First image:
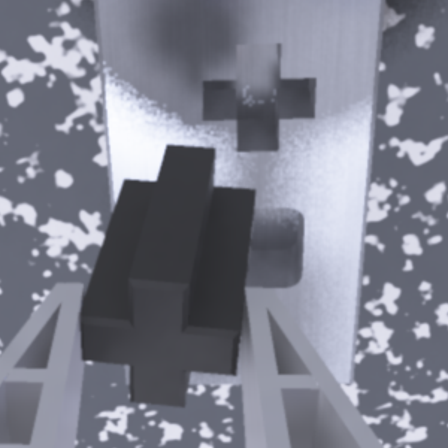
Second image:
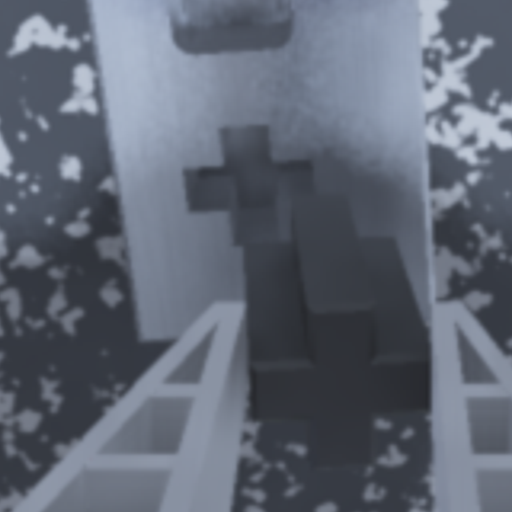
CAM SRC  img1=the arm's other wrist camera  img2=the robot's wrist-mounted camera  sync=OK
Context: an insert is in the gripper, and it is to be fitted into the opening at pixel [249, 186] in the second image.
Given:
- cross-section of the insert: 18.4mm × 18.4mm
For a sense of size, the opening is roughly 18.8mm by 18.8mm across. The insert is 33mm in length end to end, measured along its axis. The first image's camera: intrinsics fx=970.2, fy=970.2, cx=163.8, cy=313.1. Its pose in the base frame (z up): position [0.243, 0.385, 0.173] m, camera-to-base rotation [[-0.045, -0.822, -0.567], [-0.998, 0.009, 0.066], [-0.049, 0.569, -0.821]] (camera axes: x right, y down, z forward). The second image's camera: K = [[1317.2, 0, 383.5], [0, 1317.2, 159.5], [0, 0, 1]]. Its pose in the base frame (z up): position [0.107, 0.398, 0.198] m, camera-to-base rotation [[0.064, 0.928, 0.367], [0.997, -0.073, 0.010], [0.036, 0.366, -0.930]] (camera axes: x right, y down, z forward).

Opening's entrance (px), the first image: (258, 99)
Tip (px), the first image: (189, 202)
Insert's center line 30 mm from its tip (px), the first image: (160, 335)
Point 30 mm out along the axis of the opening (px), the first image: (265, 182)
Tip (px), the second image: (319, 263)
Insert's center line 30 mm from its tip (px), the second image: (340, 377)
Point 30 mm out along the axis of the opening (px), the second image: (235, 279)
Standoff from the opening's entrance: 31.5 mm
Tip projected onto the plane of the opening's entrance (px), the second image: (321, 167)
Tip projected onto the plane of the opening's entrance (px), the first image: (194, 112)
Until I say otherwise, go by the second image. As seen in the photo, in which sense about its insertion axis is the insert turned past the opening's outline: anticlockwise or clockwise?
clockwise
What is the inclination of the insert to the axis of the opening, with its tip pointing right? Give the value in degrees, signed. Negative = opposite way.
-4.4
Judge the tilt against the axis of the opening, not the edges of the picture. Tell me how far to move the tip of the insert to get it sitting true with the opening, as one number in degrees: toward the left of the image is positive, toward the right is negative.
-4.4°
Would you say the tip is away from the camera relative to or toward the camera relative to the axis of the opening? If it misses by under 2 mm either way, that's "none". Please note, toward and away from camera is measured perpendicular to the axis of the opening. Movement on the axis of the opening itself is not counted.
Toward
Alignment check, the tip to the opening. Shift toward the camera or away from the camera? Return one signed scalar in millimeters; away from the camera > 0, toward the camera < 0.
3.9
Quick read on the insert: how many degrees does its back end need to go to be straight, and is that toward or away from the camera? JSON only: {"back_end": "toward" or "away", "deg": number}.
{"back_end": "away", "deg": 3.6}
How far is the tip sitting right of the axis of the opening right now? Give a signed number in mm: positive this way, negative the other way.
10.1
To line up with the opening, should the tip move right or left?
Left
